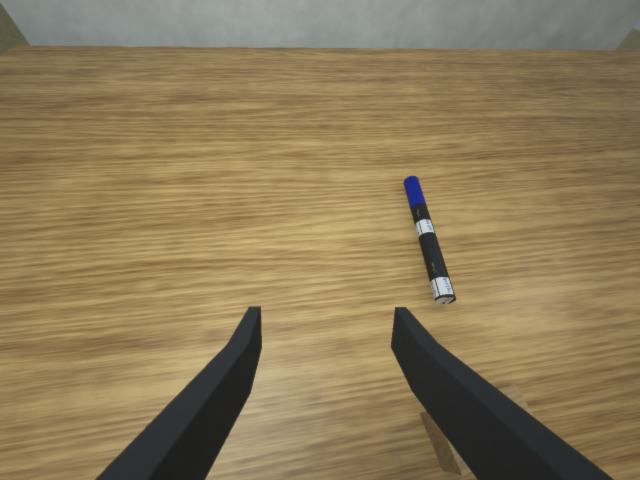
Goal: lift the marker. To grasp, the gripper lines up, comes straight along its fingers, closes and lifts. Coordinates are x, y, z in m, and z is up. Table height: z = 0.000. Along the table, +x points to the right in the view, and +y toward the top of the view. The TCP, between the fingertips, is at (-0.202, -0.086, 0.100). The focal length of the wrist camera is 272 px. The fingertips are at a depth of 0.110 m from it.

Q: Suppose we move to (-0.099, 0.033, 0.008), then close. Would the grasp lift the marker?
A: Yes
